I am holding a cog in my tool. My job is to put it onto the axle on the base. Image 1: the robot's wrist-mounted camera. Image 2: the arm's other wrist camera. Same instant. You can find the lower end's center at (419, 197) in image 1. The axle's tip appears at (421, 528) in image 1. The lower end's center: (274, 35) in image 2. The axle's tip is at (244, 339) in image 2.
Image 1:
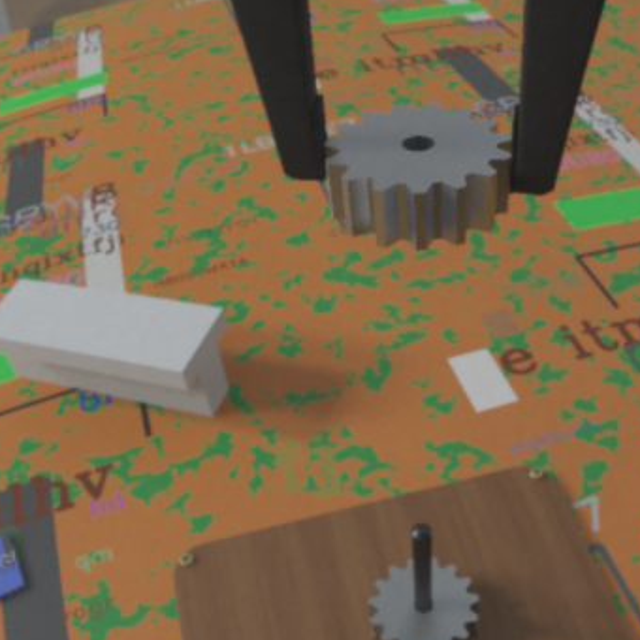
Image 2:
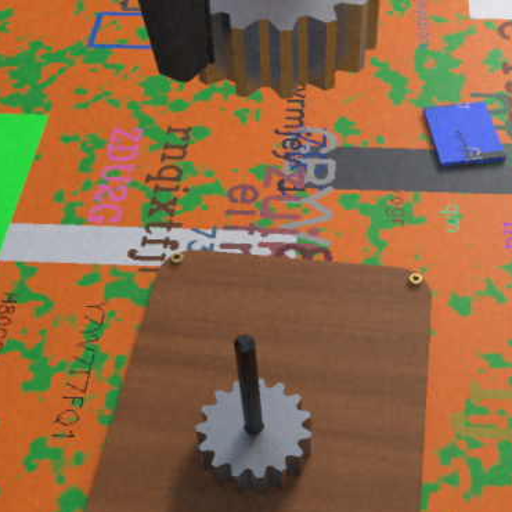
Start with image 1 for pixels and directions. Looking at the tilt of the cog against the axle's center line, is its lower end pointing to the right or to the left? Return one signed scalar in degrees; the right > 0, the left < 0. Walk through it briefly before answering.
Lower end at (419, 197)
10 mm back along its center line: (418, 148)
If it were straight, that would be at (419, 149)
The difference has a component of 1.0 px to the left
At about 5.98 px/mm, that's 1.0 / 5.98 = 0.2 mm
Its back end leans asin(0.2 / 10) = 1° that way, so its lower end points to the right
Final answer: +1
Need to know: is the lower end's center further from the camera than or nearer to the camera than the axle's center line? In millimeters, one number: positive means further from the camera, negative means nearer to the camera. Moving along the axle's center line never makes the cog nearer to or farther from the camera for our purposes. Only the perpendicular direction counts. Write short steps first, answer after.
Image 1: lower end at (419, 197), axle at (421, 528)
Image 2: lower end at (274, 35), axle at (244, 339)
Let g be the gap along the axis, d the offset away from image 1's camera, and s the offset to the right in image 1
s ≈ 0.8 mm
In image 1 it looks 57.3 mm out along the axis: 0.55 g + 0.84 d = 57.3
In image 2 it looks 46.2 mm out along the axis: 0.6 g - 0.4 d - 0.69 s = 46.2
Solving: g = 85.9 mm, d = 12.0 mm
Final answer: +12.0
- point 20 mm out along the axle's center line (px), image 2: (237, 285)
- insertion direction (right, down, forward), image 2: [0.01, 0.60, 0.80]
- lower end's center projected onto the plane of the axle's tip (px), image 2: (289, 358)
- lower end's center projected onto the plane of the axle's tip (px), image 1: (423, 488)
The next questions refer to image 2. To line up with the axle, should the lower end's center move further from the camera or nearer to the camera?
further
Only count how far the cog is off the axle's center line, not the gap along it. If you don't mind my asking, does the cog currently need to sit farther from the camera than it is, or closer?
farther
